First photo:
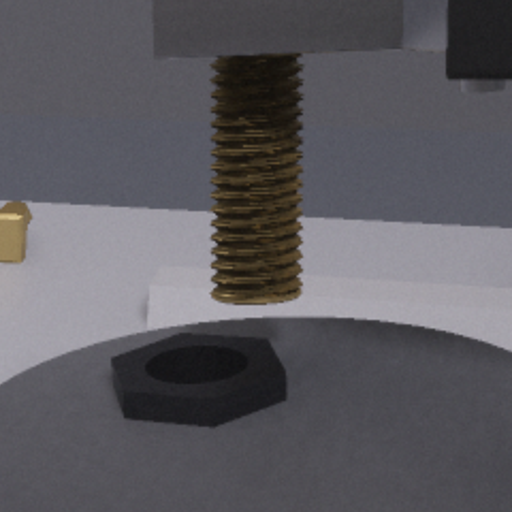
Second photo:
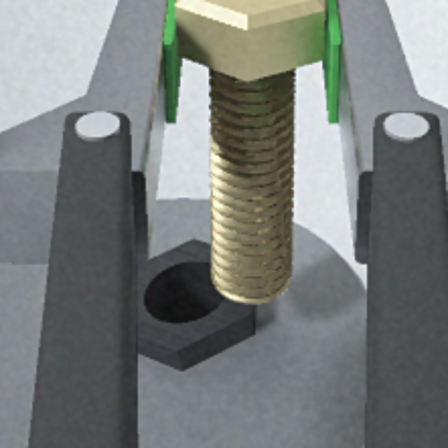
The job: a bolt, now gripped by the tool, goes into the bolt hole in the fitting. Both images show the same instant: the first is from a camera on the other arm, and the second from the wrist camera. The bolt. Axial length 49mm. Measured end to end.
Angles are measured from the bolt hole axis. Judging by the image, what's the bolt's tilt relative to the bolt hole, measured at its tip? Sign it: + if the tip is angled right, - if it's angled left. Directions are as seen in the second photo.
-10°

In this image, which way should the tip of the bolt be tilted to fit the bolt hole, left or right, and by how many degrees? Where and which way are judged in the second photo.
Right, 10 degrees

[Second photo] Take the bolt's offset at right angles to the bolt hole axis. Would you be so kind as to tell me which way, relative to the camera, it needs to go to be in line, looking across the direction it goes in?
Away from the camera

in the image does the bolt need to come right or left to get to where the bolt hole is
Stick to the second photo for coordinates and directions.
left

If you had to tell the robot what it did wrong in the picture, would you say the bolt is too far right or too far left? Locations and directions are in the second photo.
I'd say it's too far right.
